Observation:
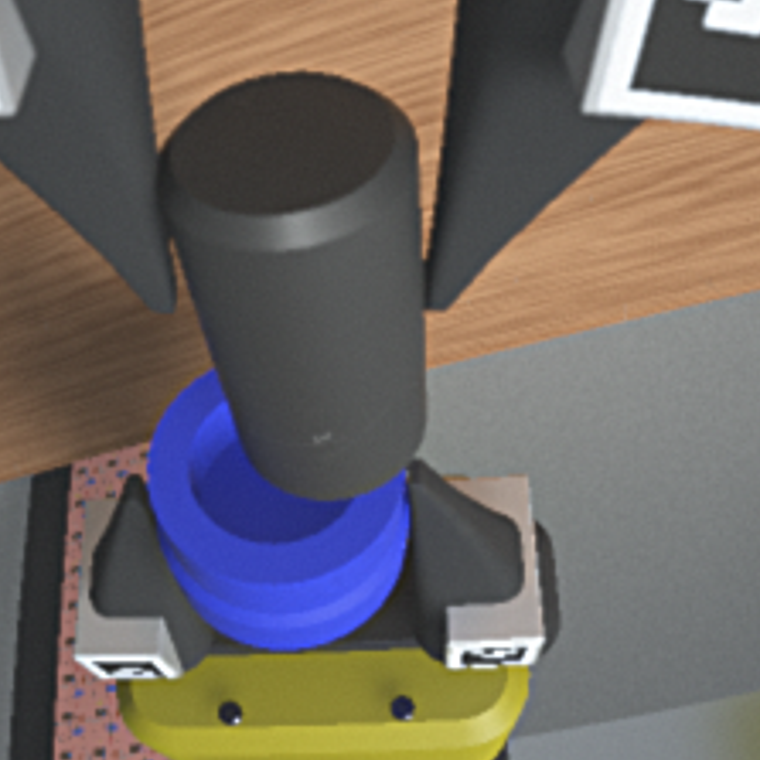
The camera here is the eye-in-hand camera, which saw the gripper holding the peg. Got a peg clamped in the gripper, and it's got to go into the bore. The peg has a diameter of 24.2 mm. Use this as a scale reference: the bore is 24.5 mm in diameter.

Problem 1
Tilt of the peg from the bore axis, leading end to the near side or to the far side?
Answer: Near side

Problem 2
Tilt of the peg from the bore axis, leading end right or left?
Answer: Right

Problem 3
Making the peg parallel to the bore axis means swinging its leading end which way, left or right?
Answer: Left

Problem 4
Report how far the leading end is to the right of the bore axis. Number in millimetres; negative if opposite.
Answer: 8.1

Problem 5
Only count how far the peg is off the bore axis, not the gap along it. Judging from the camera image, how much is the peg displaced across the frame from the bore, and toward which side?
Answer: 8.1 mm toward the right
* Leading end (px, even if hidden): x=333, y=424
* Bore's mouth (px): x=275, y=461
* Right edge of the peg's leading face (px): x=410, y=414
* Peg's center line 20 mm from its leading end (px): x=316, y=328
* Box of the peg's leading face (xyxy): [256, 361, 411, 493]
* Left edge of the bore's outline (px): x=187, y=469
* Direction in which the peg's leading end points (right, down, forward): [0.13, 0.47, 0.87]
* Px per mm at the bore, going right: 7.2
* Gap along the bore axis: 10.4 mm
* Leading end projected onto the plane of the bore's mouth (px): x=334, y=460
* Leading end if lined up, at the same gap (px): x=269, y=426
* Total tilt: 6°
